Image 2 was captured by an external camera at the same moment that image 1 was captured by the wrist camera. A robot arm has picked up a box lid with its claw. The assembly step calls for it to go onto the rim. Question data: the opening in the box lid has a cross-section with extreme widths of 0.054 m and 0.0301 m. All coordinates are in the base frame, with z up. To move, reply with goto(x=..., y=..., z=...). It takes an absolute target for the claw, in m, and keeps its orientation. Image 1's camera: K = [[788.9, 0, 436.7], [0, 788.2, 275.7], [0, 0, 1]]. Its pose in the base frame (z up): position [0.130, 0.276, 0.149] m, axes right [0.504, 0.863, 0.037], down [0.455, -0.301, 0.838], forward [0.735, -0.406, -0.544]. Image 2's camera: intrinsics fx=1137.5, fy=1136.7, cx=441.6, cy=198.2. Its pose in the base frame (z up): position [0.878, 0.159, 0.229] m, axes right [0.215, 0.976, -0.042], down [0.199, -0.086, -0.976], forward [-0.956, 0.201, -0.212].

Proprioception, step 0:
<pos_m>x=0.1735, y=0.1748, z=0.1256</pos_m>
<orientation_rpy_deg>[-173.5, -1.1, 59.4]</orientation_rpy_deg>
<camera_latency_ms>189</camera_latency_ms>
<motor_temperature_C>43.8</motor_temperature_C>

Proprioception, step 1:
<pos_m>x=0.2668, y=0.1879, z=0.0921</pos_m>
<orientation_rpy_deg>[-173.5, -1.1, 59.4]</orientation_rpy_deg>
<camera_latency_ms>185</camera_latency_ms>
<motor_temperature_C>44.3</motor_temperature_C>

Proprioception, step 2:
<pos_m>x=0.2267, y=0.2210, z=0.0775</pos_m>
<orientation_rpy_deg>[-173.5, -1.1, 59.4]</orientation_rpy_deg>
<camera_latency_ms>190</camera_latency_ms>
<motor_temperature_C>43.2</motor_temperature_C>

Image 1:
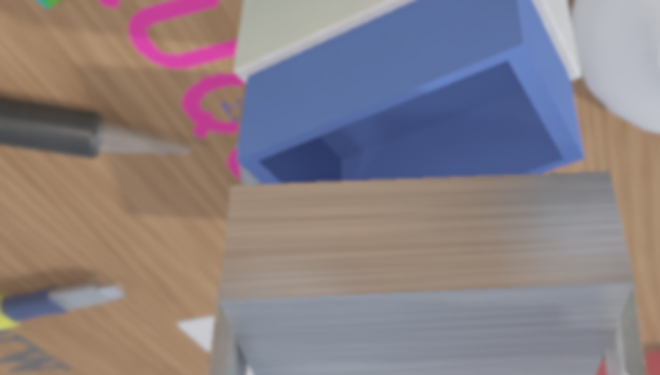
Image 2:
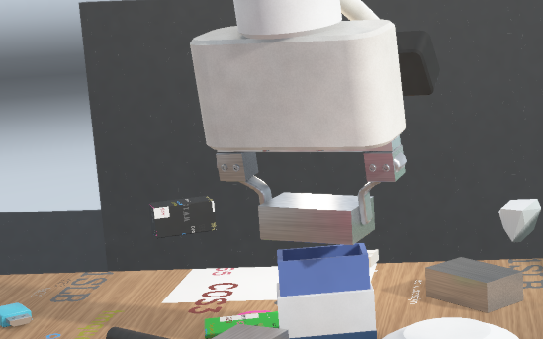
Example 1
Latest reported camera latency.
190 ms
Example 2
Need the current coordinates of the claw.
x=0.2267, y=0.2210, z=0.0775
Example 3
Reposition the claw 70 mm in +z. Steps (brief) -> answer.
Now at x=0.2267, y=0.2210, z=0.0775
Move by x=0.0000, y=0.0000, z=0.0700
x: 0.2267 + 0.0000 = 0.2267
y: 0.2210 + 0.0000 = 0.2210
z: 0.0775 + 0.0700 = 0.1475
Answer: goto(x=0.2267, y=0.2210, z=0.1475)
